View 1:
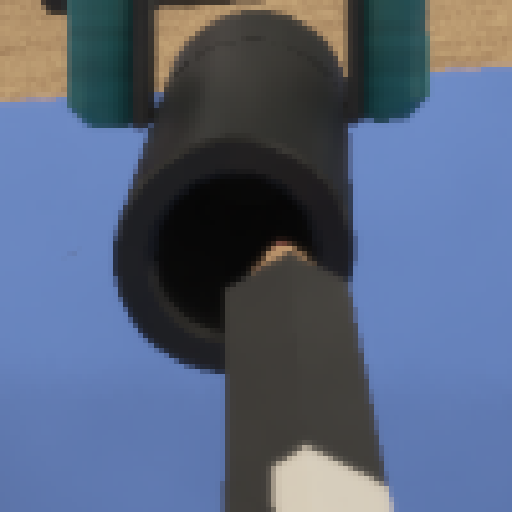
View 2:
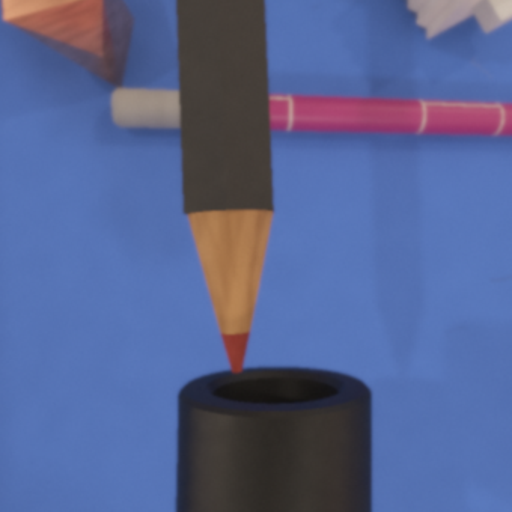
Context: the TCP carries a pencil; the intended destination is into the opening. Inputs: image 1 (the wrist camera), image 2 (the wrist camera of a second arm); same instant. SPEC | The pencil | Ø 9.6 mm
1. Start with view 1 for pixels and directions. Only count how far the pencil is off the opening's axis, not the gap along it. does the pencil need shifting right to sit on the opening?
no

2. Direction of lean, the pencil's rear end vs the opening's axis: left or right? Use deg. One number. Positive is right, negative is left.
3

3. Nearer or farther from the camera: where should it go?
farther

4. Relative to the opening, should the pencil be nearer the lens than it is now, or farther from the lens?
Farther

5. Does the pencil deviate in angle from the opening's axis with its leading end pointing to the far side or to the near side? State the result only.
far side

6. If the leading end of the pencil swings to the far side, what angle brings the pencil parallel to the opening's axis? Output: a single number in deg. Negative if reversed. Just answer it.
-2
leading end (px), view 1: (282, 247)
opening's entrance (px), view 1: (234, 257)
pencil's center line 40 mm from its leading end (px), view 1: (302, 491)
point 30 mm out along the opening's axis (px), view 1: (209, 437)
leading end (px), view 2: (236, 371)
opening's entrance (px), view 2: (275, 384)
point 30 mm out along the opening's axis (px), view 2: (278, 86)
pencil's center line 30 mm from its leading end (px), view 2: (225, 63)
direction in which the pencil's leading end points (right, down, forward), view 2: [0.04, 1.00, -0.04]
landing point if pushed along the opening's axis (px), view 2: (236, 388)
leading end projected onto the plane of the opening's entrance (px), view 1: (282, 240)
